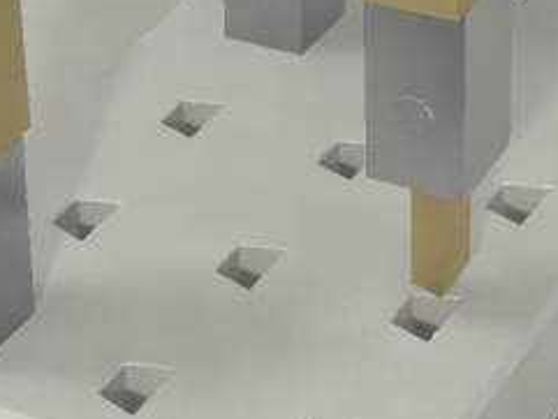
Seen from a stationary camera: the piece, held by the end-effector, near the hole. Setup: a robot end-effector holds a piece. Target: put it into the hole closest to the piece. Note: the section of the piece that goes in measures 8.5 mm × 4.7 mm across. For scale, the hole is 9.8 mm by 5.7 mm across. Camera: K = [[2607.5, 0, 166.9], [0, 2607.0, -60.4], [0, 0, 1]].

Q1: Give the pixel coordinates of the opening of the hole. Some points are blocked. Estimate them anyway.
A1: (423, 312)
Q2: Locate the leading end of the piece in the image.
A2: (438, 276)
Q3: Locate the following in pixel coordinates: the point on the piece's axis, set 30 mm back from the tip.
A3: (438, 64)
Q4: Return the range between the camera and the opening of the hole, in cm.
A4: 31.8 cm
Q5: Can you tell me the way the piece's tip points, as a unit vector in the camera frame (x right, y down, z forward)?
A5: [0.05, 0.88, 0.48]
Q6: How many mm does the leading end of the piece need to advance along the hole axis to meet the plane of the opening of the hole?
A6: 3 mm
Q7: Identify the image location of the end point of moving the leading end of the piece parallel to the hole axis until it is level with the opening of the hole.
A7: (438, 297)
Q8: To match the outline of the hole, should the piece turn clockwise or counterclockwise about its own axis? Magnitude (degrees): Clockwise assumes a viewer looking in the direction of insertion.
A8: Clockwise, 0.6°
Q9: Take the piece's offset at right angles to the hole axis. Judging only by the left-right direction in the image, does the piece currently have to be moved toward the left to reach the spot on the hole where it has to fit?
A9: Yes
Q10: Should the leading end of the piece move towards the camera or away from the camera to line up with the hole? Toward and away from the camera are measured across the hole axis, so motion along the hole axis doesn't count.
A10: Towards
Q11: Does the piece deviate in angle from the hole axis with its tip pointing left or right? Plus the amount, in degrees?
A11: Right, 0.8°
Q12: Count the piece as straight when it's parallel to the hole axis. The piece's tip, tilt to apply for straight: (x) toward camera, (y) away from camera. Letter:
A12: x
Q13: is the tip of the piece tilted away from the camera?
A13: yes
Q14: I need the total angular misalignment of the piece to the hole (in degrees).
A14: 2.2°
